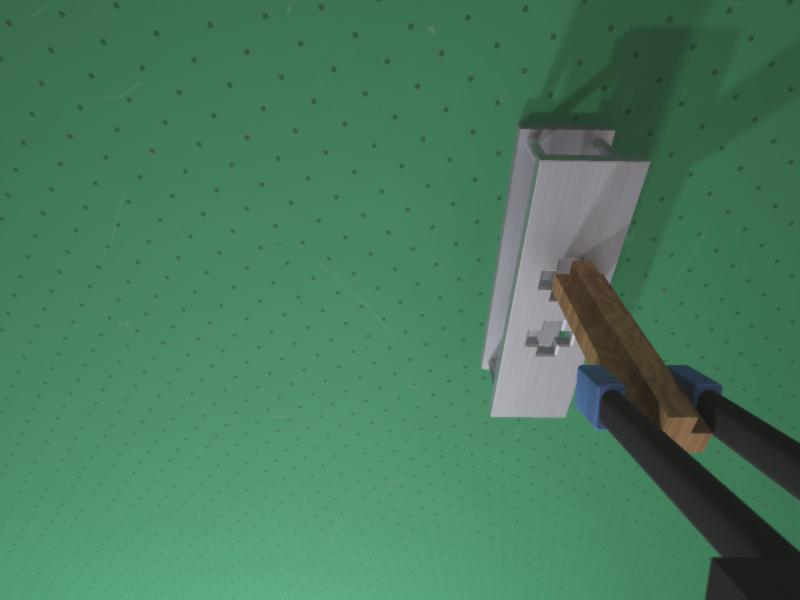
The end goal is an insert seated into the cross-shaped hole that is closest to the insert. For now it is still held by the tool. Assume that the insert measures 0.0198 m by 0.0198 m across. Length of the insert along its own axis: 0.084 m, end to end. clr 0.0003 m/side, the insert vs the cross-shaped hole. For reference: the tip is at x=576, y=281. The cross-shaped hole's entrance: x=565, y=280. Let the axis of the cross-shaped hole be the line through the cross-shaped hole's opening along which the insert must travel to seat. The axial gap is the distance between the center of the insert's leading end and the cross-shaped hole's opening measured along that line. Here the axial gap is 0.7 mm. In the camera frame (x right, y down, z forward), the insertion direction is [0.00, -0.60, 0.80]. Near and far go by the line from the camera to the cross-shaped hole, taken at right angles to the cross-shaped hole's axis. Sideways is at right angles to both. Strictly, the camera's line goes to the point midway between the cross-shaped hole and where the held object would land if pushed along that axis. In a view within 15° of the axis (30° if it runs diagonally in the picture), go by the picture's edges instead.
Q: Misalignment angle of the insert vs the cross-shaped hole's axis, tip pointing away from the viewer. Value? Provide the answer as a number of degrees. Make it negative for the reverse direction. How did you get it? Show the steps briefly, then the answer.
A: Tip at x=576, y=281
50 mm back along its center line: x=623, y=360
If it were straight, that would be at x=620, y=366
The difference has a component of 4.7 px toward the viewer
At about 2.05 px/mm, that's 4.7 / 2.05 = 2.3 mm
Its tail end leans asin(2.3 / 50) = 3° that way, so its tip points away from the viewer
=> 3

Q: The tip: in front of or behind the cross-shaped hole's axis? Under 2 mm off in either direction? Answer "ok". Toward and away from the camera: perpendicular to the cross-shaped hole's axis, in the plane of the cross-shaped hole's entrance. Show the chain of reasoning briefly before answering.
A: Tip at x=576, y=281, cross-shaped hole at x=565, y=280
Gap along the axis ≈ 0.7 mm
Pushed straight in, it lands at x=576, y=281
Its miss has a component of 5.0 px away from the viewer
Scale that way ≈ 1.87 px/mm
Offset = 5.0 / 1.87 = 2.7 mm
=> behind

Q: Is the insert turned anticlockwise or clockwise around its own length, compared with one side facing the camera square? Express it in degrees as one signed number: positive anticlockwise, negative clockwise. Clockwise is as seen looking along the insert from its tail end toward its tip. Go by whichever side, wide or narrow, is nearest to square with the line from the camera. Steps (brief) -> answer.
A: Across its tip, its midline runs from x=553, y=281 to x=600, y=281
Square to the camera, that would run from x=555, y=293 to x=599, y=270
So it's rolled about 35° clockwise
=> -35

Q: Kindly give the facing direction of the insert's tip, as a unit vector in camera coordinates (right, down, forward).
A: [0.00, -0.55, 0.83]

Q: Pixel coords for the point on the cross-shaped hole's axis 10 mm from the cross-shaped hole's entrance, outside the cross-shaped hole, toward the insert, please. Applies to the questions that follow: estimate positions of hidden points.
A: x=572, y=294
